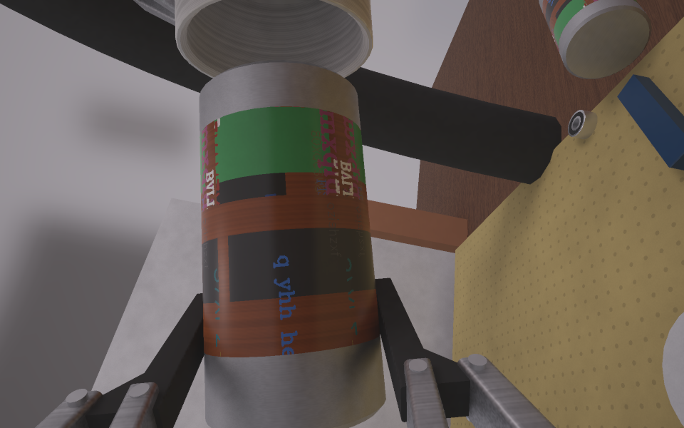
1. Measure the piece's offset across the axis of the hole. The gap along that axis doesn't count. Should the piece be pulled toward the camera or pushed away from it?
pulled
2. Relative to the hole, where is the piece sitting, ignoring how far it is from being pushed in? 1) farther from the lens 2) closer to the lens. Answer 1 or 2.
1
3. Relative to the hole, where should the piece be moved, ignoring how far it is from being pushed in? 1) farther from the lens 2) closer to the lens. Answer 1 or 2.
2
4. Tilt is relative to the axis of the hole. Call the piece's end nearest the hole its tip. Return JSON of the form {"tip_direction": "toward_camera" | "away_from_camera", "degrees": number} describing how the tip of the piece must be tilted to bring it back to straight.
{"tip_direction": "toward_camera", "degrees": 4.3}
